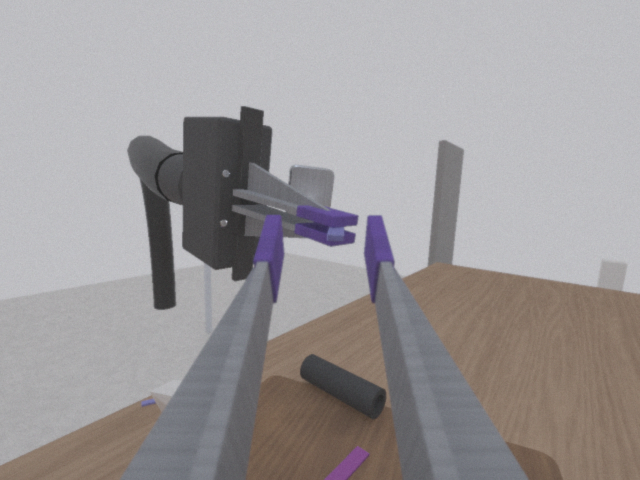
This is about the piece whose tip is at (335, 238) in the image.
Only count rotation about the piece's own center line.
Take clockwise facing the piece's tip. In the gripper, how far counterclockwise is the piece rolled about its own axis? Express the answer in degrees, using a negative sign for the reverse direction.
5.6
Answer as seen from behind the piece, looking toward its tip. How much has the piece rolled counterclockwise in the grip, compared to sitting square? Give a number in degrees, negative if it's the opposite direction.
-5.6
